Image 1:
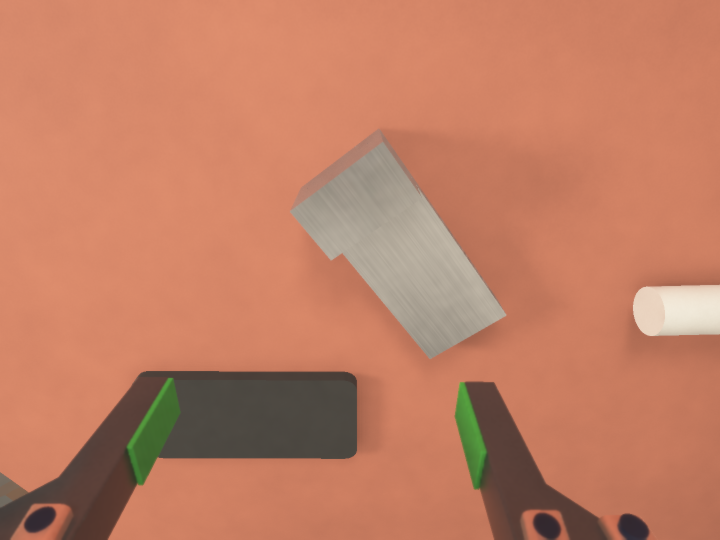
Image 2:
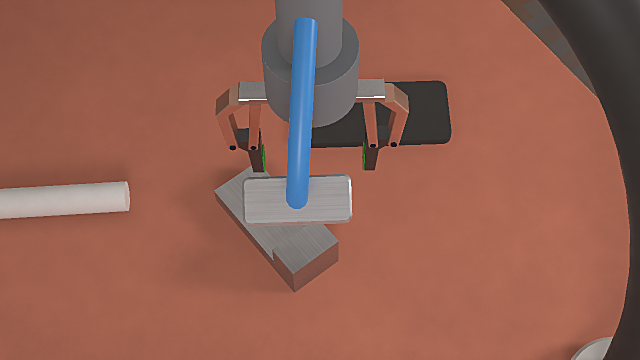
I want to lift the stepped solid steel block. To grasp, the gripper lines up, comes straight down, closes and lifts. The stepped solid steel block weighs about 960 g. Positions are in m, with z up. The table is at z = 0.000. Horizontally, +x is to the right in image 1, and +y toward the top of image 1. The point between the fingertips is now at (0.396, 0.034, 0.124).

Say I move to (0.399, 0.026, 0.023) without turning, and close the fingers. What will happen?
The fingers miss it, and close on air.

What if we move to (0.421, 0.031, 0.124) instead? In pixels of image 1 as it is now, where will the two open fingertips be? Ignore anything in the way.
(273, 404) and (548, 408)
